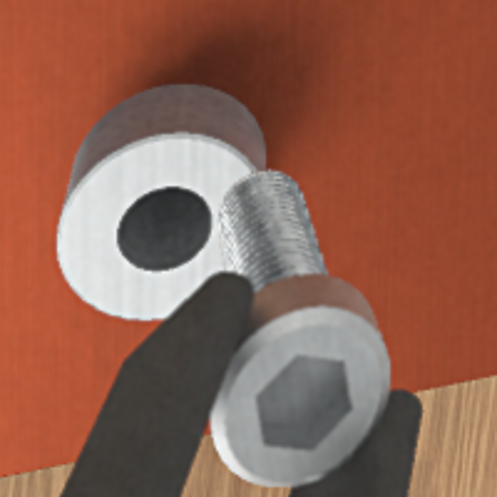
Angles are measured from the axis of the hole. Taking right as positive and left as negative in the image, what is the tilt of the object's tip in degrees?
-4°
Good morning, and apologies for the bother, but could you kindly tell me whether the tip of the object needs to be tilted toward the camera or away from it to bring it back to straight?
Toward
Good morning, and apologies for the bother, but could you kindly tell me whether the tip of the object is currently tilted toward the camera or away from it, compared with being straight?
Away
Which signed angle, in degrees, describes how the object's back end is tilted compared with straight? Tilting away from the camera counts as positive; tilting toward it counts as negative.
-7°
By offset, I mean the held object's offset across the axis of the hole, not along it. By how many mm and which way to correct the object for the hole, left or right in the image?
8.7 mm left
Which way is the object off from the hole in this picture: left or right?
right
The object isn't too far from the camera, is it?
No, it isn't.
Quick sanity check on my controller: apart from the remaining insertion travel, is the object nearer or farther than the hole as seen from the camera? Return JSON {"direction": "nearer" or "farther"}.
{"direction": "nearer"}
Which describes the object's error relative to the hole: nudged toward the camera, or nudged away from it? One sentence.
It's nudged toward the camera.
